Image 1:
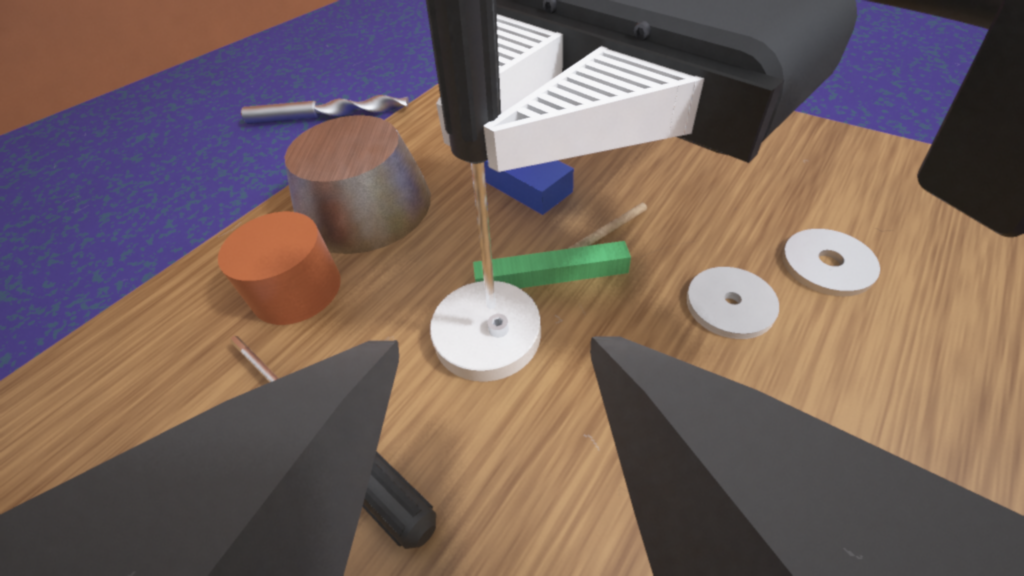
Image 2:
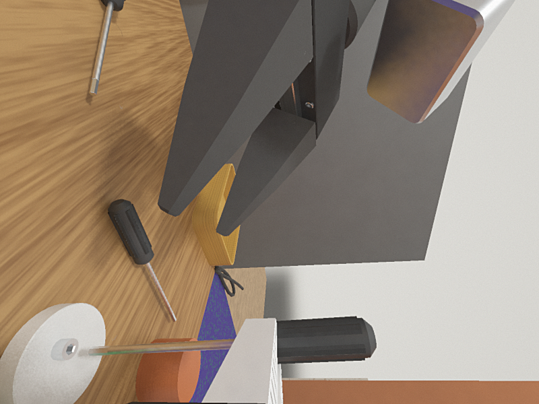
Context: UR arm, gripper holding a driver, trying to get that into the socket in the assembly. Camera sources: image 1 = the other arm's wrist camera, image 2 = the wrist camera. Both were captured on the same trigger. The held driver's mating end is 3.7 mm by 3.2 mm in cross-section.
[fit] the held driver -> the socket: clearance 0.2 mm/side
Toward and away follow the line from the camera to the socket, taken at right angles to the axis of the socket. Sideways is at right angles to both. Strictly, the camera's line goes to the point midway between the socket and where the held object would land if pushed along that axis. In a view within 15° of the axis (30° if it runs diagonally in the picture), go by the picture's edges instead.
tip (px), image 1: (491, 306)
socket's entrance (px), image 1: (497, 321)
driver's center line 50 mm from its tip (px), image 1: (482, 214)
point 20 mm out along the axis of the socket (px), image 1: (492, 290)
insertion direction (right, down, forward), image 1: [0.07, 0.65, 0.76]
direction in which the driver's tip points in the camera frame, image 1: [0.02, 0.61, 0.79]
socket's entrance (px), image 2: (70, 349)
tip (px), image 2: (90, 351)
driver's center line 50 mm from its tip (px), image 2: (193, 345)
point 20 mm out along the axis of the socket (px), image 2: (111, 348)
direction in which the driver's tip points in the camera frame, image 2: [-0.98, 0.12, 0.12]
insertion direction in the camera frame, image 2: [-0.99, 0.07, 0.10]
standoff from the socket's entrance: 8.9 mm
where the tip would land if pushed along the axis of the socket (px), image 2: (73, 351)
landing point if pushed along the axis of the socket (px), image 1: (493, 319)

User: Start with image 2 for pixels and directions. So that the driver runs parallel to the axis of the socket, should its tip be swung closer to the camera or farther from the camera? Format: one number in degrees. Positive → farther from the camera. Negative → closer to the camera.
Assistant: -3

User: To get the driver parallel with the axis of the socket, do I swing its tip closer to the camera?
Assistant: yes

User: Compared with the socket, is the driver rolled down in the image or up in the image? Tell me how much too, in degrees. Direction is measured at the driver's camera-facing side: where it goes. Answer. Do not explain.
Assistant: up, 2°

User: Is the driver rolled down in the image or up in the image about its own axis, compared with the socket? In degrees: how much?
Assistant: up, 2°

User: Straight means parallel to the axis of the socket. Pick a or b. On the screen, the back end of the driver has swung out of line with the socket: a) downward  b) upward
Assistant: b

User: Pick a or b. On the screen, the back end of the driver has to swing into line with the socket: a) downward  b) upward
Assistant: a

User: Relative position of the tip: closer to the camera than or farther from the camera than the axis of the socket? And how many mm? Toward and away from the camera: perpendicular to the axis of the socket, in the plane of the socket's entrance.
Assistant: farther, 2.0 mm

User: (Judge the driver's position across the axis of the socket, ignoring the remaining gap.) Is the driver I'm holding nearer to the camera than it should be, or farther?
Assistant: It's farther than it should be.

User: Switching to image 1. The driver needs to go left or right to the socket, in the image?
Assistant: Right
